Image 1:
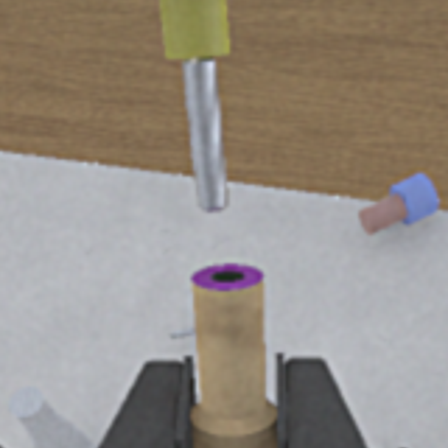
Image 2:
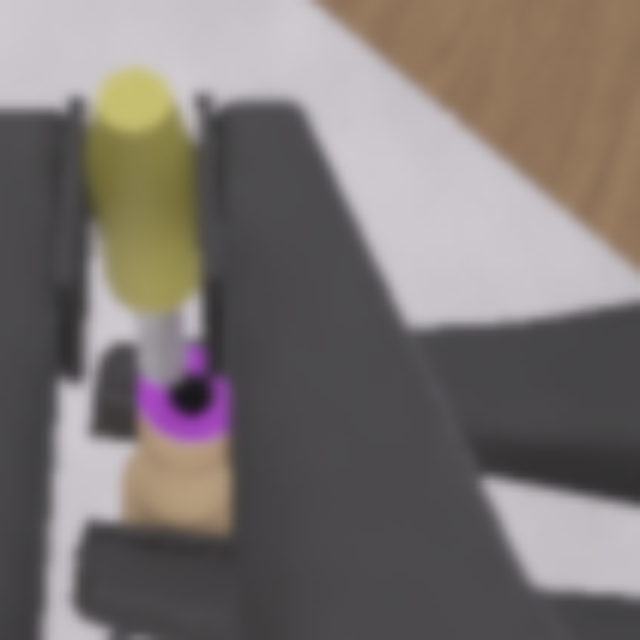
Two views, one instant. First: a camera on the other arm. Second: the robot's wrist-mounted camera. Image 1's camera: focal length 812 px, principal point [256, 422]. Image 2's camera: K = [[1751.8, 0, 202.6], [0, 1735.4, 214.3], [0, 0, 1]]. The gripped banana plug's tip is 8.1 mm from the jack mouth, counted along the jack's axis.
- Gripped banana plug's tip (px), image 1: [213, 209]
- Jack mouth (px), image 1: [227, 276]
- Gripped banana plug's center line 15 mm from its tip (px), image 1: [201, 83]
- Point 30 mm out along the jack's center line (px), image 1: [215, 21]
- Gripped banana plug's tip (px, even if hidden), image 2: [163, 366]
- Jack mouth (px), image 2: [191, 394]
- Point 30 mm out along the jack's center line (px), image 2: [206, 221]
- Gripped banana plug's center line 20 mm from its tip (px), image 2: [152, 259]
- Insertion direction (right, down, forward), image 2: [-0.04, 0.53, 0.85]
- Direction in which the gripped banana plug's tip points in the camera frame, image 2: [0.03, 0.49, 0.87]
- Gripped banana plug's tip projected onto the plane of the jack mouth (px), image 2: [161, 407]
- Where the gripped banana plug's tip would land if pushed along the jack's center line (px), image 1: [217, 270]
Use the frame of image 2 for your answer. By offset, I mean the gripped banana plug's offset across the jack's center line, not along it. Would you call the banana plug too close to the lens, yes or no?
Yes
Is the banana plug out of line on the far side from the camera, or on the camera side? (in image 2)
On the camera side, 1 mm.
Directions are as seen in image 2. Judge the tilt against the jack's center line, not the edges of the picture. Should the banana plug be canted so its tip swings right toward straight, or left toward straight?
Left
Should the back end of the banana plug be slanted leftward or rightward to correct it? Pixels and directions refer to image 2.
It should be slanted rightward.
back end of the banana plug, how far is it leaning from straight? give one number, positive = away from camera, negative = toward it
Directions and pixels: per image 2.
-3°
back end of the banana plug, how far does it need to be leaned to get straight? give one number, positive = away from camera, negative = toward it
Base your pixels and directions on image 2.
+3°
